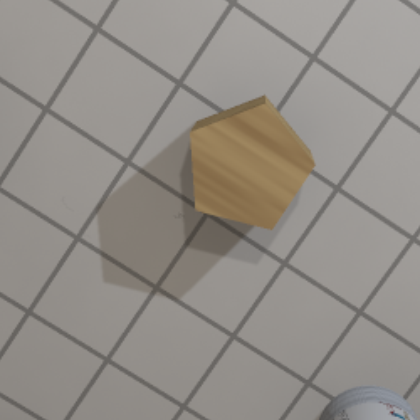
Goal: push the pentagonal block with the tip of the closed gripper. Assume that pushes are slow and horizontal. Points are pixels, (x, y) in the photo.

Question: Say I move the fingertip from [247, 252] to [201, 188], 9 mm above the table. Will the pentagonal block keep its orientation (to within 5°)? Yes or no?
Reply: No
